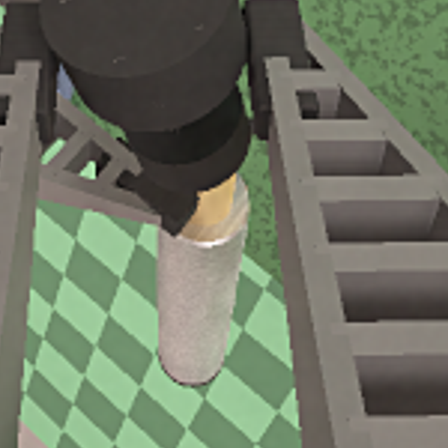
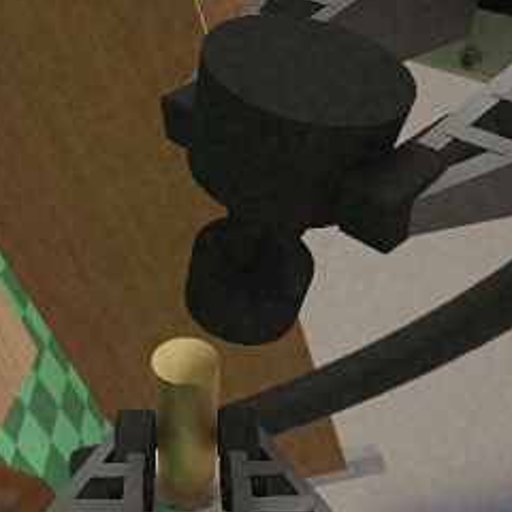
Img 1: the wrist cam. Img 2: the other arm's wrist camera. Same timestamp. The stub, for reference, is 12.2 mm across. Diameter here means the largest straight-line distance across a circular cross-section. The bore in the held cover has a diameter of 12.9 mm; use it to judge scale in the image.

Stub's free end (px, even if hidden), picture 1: (209, 122)
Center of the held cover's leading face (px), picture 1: (192, 138)
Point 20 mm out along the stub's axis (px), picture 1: (214, 61)
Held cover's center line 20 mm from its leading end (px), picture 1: (168, 76)
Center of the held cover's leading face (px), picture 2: (240, 301)
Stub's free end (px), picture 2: (185, 360)
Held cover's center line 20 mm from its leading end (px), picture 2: (267, 208)
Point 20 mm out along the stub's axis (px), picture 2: (184, 268)
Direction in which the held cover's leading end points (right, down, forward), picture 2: [-0.13, 0.63, 0.77]
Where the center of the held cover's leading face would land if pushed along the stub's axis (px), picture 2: (237, 349)
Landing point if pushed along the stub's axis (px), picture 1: (191, 168)
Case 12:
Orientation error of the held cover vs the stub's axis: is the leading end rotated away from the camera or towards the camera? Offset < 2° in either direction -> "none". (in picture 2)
Away
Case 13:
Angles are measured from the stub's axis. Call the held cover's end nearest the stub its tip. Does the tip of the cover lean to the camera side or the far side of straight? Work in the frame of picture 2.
It leans to the far side, by 9°.
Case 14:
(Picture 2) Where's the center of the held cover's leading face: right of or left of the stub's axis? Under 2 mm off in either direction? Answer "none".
Right
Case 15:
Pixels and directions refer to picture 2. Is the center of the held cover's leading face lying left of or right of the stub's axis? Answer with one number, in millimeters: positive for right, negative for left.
9.4
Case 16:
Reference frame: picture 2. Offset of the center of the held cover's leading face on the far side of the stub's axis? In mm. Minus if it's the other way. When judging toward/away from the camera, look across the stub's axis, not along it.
3.2
